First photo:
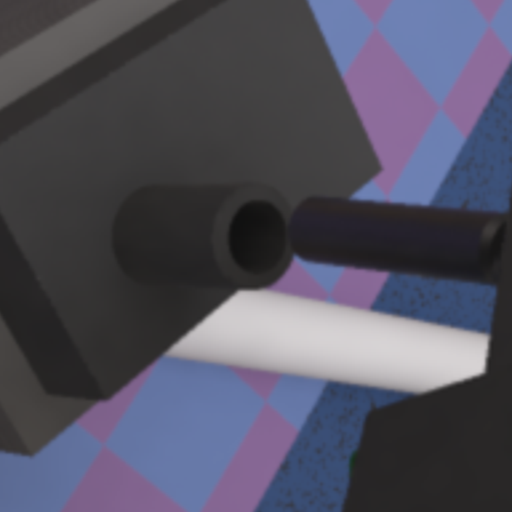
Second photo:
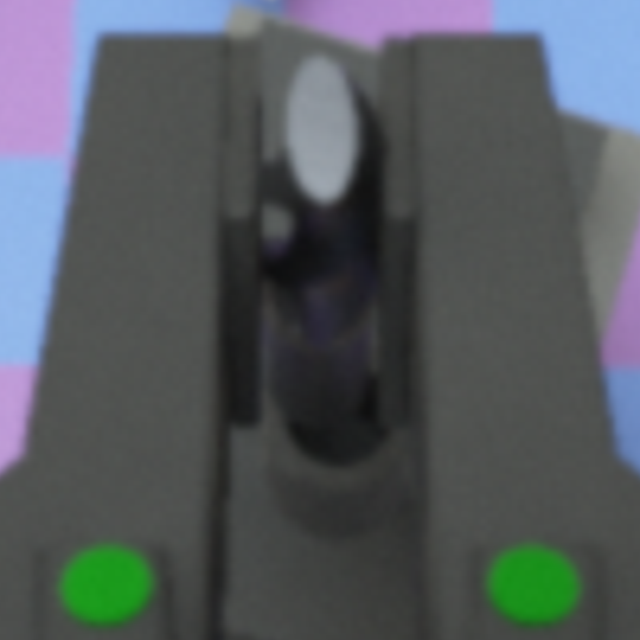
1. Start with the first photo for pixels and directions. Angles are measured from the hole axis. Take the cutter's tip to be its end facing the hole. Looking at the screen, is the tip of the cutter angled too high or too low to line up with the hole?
Too high
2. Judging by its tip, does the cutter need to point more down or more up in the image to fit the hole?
down
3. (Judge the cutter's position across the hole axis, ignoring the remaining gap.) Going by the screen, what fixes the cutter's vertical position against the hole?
Bring it lower
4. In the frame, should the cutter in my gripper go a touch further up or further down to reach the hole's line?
down
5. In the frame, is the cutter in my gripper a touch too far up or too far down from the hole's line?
up
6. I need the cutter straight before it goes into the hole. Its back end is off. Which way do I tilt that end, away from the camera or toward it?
Away from the camera.
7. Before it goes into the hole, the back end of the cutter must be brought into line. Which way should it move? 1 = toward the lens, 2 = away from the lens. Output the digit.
2
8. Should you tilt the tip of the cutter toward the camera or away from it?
toward
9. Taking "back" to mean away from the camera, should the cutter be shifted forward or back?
back
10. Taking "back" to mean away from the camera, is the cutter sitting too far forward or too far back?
too far forward
